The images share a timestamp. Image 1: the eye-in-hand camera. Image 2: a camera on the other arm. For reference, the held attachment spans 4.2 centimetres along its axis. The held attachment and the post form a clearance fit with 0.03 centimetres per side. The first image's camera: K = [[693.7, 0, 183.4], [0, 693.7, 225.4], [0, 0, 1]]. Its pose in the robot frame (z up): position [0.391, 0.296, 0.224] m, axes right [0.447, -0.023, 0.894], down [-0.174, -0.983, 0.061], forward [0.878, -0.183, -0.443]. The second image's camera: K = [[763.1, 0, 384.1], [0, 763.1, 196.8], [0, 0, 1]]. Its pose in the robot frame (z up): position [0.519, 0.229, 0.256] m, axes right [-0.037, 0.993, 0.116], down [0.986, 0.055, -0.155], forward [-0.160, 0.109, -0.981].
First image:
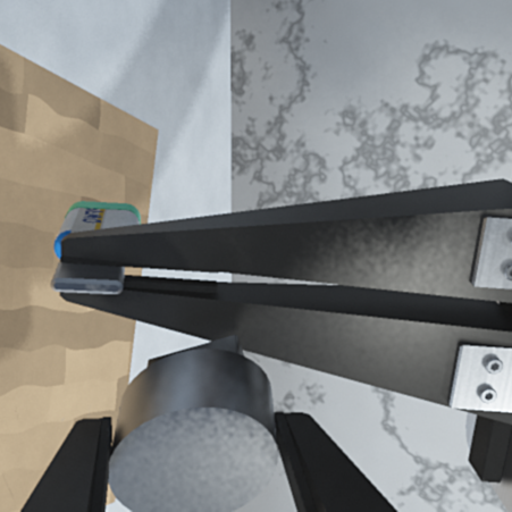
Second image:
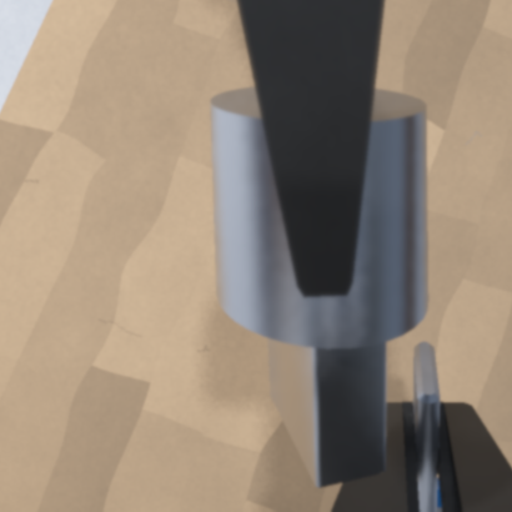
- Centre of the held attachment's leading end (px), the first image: (197, 362)
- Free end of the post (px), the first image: (86, 287)
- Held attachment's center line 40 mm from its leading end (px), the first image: (192, 459)
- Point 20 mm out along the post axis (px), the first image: (78, 320)
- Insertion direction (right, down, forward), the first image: [-0.05, -0.27, 0.96]
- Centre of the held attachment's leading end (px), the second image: (323, 430)
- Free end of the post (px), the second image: (426, 366)
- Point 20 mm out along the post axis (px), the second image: (428, 256)
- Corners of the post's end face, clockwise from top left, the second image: (418, 342), (429, 342), (434, 394), (423, 394)
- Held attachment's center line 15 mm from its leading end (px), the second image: (320, 322)
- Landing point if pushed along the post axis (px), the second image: (324, 483)
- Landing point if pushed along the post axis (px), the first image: (195, 347)
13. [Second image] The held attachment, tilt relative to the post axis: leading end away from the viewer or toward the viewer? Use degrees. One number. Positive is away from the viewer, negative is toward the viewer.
-5
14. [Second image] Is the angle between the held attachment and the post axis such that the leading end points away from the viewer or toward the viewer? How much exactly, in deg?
Toward, 5°
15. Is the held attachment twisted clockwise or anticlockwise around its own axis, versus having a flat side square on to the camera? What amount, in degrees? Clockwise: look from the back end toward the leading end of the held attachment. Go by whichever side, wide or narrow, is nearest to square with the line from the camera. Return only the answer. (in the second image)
Anticlockwise, 17°
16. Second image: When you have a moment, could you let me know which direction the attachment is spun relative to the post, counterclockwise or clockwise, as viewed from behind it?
Counterclockwise
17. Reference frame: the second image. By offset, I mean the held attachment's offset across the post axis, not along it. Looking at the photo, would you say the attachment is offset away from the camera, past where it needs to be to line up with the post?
No
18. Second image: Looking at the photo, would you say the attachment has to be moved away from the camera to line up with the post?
Yes
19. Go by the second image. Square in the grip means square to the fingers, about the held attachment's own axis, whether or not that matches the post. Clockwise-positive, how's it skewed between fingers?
-18°
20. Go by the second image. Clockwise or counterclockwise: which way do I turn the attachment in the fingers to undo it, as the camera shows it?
clockwise
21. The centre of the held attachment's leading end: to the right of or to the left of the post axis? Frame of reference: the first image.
Right
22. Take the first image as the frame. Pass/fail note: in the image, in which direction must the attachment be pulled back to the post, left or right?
Left
